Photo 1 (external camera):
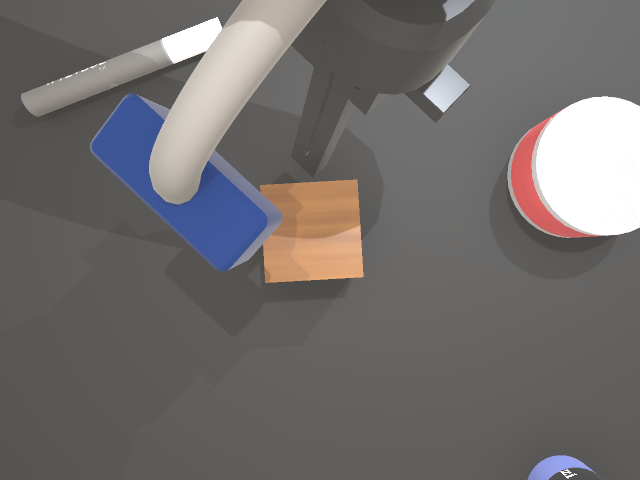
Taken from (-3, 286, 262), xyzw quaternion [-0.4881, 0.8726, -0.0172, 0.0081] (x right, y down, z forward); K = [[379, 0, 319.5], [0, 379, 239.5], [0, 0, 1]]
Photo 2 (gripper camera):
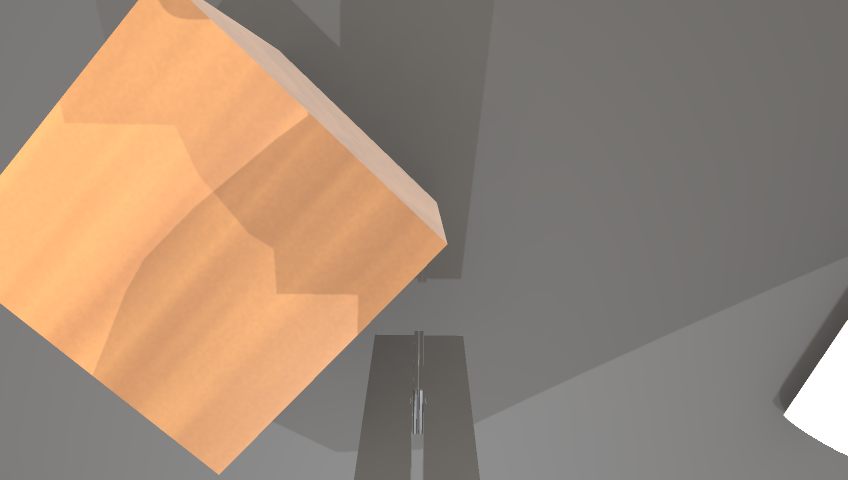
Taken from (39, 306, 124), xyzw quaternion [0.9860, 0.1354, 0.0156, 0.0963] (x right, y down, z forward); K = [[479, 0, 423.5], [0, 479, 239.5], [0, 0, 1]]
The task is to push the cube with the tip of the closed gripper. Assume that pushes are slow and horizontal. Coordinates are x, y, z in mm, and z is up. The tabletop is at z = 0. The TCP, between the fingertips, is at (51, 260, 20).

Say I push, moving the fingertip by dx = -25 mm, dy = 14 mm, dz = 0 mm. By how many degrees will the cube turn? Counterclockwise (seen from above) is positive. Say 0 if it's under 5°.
0

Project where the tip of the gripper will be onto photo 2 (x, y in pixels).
(326, 269)

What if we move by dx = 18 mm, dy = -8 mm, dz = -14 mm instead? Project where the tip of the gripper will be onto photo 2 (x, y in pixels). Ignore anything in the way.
(477, 373)

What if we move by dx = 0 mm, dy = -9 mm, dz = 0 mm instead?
(408, 388)

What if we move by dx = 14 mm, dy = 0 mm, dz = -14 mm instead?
(469, 342)

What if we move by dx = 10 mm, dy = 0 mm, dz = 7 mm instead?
(461, 375)

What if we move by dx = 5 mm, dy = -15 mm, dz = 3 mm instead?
(422, 418)
